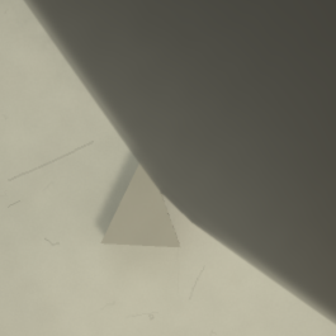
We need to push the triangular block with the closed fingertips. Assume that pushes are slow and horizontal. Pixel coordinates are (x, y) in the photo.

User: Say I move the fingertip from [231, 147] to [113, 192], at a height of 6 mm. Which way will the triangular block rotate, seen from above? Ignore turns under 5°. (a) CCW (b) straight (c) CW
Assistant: a
